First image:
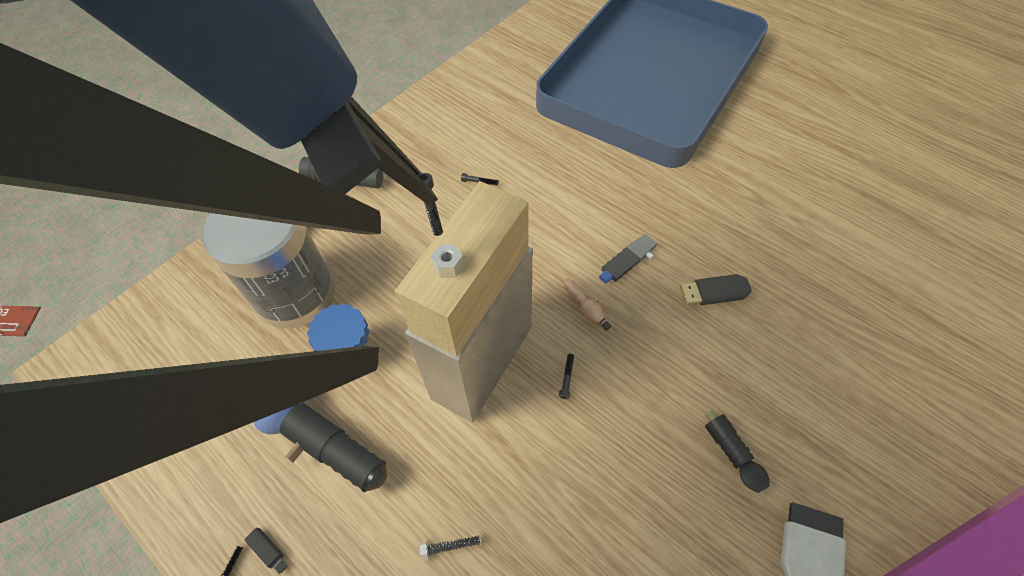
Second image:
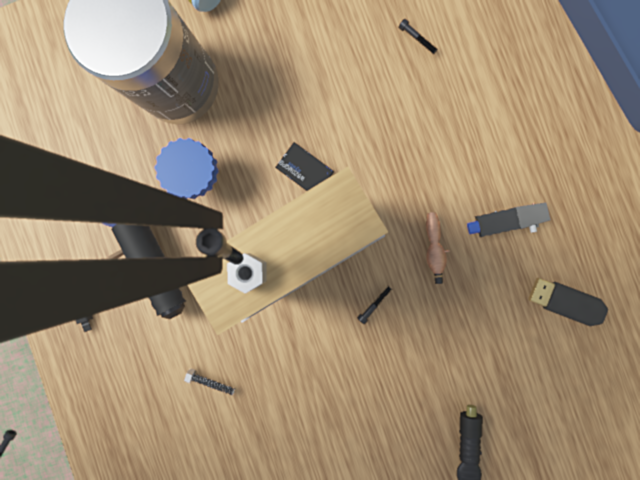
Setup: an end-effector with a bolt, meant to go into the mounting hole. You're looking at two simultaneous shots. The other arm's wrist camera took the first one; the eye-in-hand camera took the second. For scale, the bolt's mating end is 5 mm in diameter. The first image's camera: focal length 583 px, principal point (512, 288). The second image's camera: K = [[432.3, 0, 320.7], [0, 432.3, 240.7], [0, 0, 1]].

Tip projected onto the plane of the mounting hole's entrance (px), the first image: (441, 246)
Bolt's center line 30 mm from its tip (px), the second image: (210, 242)
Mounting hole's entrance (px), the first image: (446, 255)
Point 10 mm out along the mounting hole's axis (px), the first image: (444, 243)
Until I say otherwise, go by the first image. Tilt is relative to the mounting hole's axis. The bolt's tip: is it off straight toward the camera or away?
Toward, by 10°.
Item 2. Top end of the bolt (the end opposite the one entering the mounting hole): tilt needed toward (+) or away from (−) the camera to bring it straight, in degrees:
10°
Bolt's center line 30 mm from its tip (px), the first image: (423, 181)
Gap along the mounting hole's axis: 11.2 mm
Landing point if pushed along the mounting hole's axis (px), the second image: (244, 257)
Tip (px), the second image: (237, 258)
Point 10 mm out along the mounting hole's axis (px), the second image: (237, 275)
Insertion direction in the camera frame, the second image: [0.06, 0.01, 1.00]
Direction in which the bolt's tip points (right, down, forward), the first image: [0.10, 0.65, 0.76]
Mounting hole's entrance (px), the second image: (244, 273)
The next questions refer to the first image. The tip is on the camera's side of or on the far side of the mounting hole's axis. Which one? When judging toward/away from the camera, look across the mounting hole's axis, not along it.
Far side
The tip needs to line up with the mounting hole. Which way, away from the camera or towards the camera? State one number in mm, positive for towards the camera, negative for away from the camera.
5.7
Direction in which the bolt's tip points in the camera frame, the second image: [0.05, 0.19, 0.98]
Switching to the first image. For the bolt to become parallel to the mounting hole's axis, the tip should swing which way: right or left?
Left
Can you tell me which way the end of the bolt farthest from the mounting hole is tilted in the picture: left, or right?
Left
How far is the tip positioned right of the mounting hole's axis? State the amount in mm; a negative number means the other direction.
-1.7
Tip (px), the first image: (438, 232)
